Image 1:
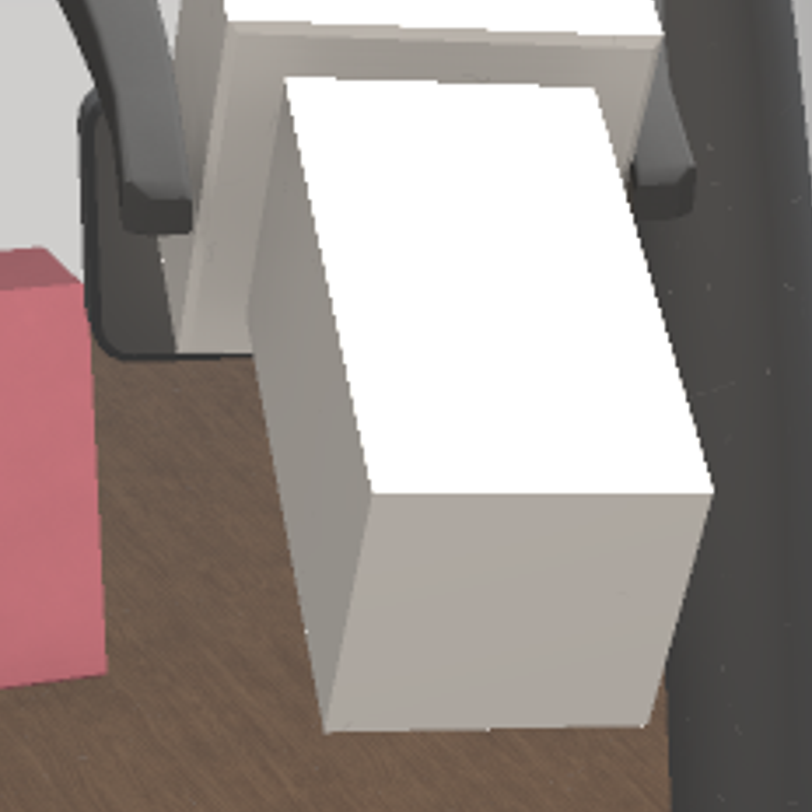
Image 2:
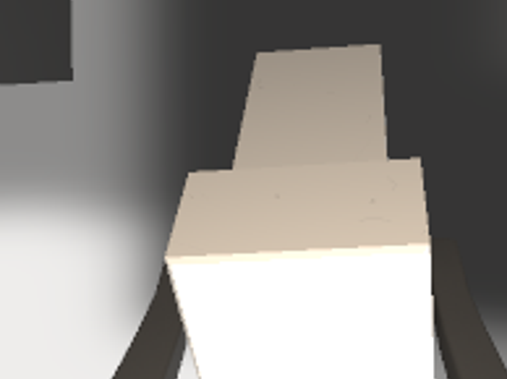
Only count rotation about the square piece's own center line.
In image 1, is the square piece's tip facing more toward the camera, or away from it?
Toward

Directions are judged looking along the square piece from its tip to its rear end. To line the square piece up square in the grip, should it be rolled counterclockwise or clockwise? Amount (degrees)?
6 deg counterclockwise
